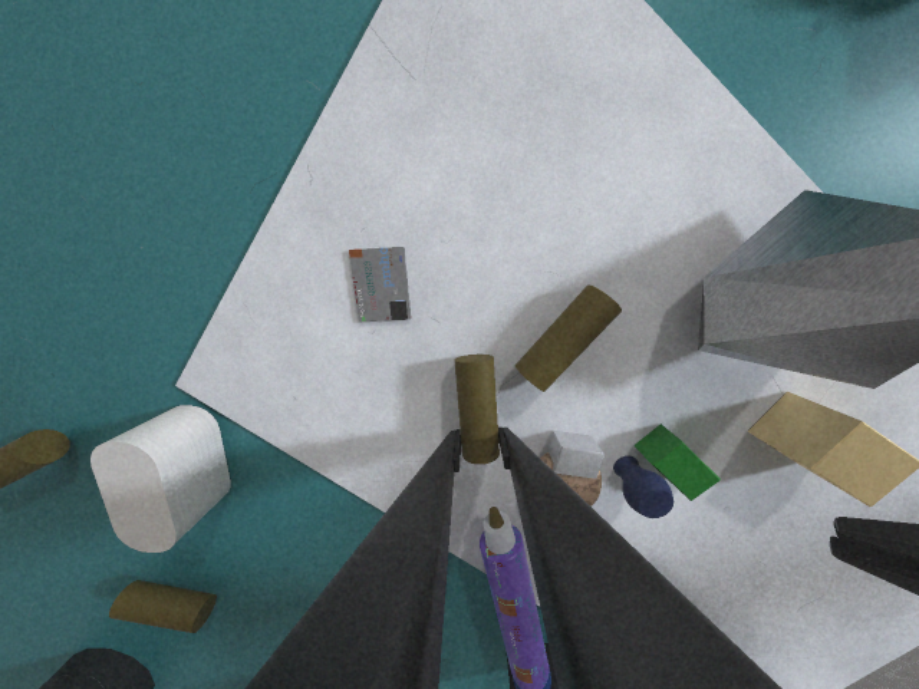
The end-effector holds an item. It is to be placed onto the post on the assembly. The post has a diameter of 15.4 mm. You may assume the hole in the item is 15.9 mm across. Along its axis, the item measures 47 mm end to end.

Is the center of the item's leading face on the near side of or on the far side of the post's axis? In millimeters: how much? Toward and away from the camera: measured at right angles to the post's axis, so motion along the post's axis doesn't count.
0.0 mm

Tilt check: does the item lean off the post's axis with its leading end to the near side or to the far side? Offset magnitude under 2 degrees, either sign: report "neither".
Near side

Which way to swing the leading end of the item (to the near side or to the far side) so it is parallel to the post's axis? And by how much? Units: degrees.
Far side, 5 degrees
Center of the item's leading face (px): [480, 454]
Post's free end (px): [493, 510]
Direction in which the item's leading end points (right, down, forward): [0.08, 0.98, 0.16]
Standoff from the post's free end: 33.1 mm
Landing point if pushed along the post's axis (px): [493, 510]
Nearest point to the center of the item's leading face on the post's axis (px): [480, 454]
